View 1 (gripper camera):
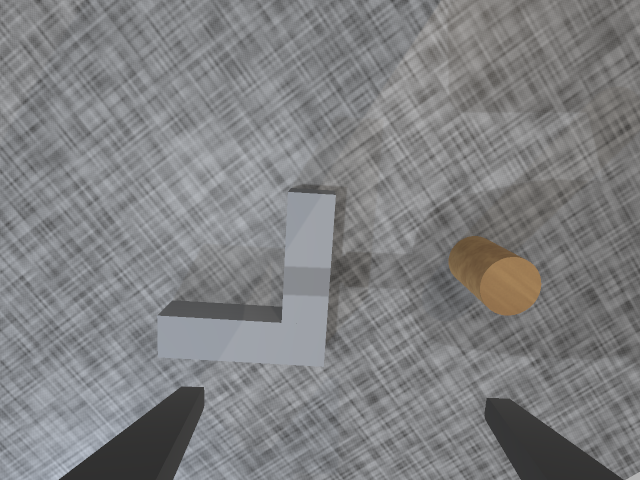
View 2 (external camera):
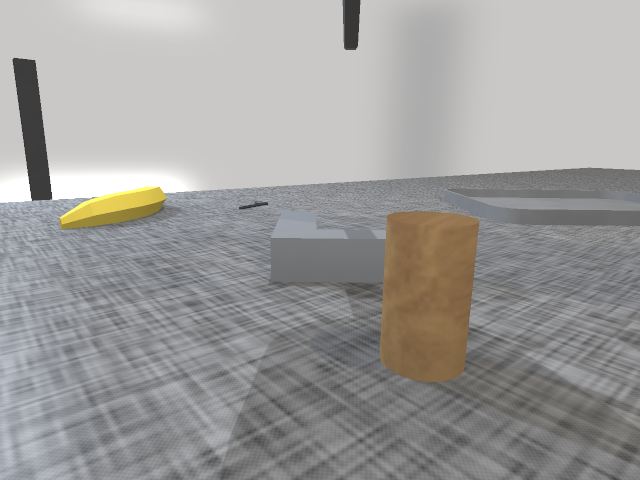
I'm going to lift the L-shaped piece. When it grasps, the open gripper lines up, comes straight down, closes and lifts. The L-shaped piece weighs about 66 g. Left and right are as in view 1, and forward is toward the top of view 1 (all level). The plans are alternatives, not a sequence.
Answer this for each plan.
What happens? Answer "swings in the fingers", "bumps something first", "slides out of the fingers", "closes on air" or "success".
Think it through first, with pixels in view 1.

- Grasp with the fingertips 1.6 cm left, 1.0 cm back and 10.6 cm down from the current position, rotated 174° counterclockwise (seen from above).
Open fingertips: (228, 292) and (375, 312)
Their height above the table: 0.9 cm
Way in: clear.
The fingers overlap it by 1.3 cm from their tips.
Width at the pads: 2.2 cm
Once gripped, the pads press on it about 5° from head-on.
Weight: about 66 g
Center of mass: (272, 299), 1.8 cm horizontally from the middle of where it's gripped
The pads can hold that.
Answer: success

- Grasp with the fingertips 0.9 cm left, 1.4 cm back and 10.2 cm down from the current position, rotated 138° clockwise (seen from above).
Open fingertips: (258, 356) and (374, 266)
Their height above the table: 1.3 cm
Way in: a finger hits the L-shaped piece at (254, 362).
Answer: bumps something first

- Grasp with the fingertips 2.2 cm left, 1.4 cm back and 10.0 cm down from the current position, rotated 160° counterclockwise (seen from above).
Open fingertips: (219, 286) and (359, 340)
Their height above the table: 1.5 cm
Way in: clear.
The fingers overlap it by 0.7 cm from their tips.
Width at the pads: 2.5 cm
Once gripped, the pads press on it about 15° from head-on.
Weight: about 66 g
Center of mass: (272, 299), 1.9 cm horizontally from the middle of where it's gripped
The pads can hold that.
Answer: success

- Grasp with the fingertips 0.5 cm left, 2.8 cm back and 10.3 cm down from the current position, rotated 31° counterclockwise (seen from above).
Open fingertips: (258, 367) and (388, 302)
Their height above the table: 1.2 cm
Way in: clear.
The fingers overlap it by 1.0 cm from their tips.
They meet a corner or a slope.
That's too steep for friction to hold.
Answer: slides out of the fingers

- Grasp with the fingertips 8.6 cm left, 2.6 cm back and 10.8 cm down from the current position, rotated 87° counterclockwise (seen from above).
Open fingertips: (169, 395) and (173, 260)
Their height above the table: 0.7 cm
Way in: clear.
The fingers overlap it by 1.5 cm from their tips.
Width at the pads: 2.2 cm
Once gripped, the pads press on it head-on.
Weight: about 66 g
Center of mass: (272, 299), 5.7 cm horizontally from the middle of where it's gripped
The pads can hold that.
Answer: success

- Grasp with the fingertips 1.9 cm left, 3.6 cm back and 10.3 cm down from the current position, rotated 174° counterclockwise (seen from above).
Open fingertips: (223, 342) and (368, 361)
Their height above the table: 1.2 cm
Way in: a finger hits the L-shaped piece at (218, 355).
Answer: bumps something first
